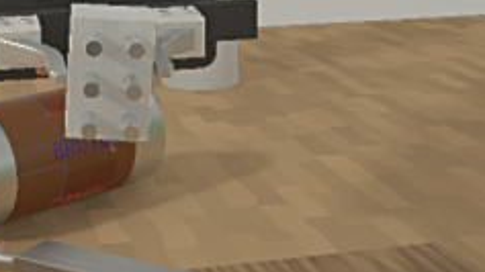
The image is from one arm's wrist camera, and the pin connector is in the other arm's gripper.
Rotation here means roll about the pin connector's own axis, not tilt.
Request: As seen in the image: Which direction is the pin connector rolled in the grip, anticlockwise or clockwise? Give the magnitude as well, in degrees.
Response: 5.6 degrees clockwise
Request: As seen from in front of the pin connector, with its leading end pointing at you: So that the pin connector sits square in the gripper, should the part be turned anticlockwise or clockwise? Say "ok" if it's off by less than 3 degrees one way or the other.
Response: Anticlockwise
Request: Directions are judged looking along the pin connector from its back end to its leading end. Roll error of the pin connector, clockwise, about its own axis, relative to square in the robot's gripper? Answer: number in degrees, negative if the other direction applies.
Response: -5.6
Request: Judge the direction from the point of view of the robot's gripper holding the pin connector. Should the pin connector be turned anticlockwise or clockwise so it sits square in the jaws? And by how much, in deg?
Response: 5.6 degrees clockwise
